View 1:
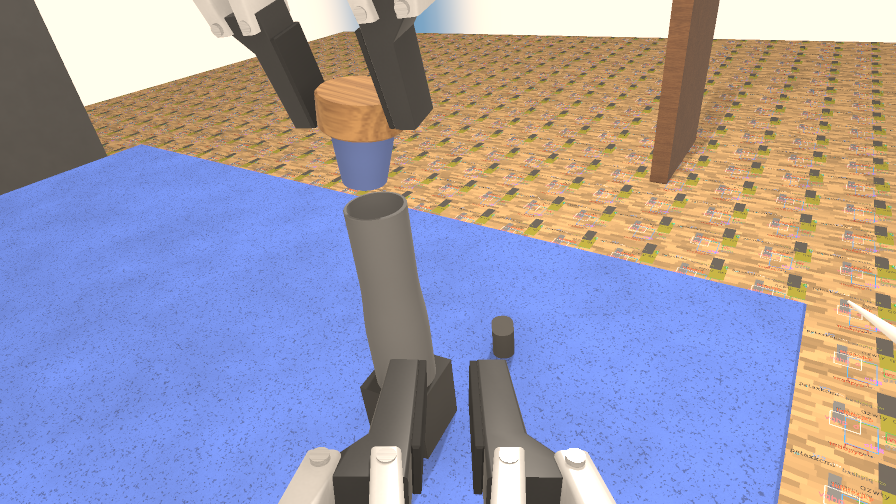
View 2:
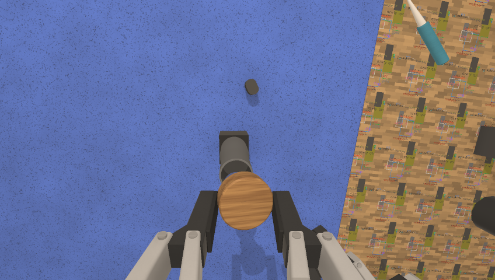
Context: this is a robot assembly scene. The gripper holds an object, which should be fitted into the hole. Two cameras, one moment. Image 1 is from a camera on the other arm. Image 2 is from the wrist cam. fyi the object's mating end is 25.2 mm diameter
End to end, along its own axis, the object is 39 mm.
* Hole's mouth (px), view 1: (375, 205)
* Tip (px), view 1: (364, 179)
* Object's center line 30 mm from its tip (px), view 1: (361, 112)
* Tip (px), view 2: (235, 183)
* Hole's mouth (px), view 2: (236, 175)
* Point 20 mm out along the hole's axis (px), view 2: (237, 183)
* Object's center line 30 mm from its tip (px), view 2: (244, 199)
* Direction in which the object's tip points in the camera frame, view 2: [-0.23, -0.16, 0.96]
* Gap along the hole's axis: 13 mm
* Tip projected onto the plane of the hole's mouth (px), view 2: (235, 178)
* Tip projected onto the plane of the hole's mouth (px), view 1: (370, 207)
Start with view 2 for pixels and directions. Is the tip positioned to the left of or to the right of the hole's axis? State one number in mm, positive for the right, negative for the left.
-1
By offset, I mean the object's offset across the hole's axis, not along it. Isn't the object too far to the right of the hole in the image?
No
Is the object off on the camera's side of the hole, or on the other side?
the other side
